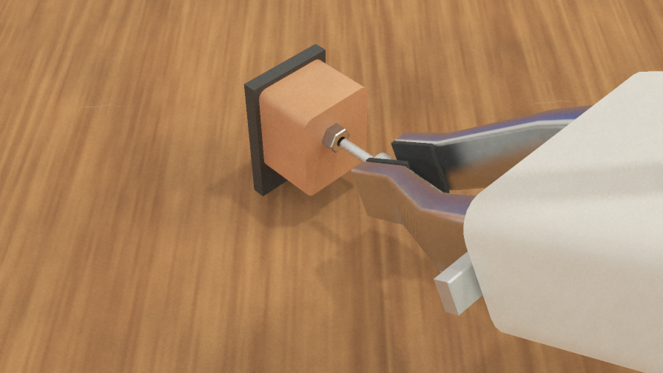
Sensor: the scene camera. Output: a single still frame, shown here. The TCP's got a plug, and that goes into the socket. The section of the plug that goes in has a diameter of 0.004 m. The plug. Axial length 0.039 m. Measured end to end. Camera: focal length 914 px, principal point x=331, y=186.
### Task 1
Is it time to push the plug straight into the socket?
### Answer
No. Move the plug 2 mm away from the viewer. Then slide it straight in.
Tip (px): x=342, y=142
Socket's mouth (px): x=340, y=141
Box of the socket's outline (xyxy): [336, 136, 345, 146]
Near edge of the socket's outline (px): x=338, y=139
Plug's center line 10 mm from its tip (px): x=361, y=155
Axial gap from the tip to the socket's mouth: 2 mm
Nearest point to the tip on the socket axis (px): x=345, y=144
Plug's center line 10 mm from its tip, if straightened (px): x=361, y=155
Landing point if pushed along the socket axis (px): x=338, y=139
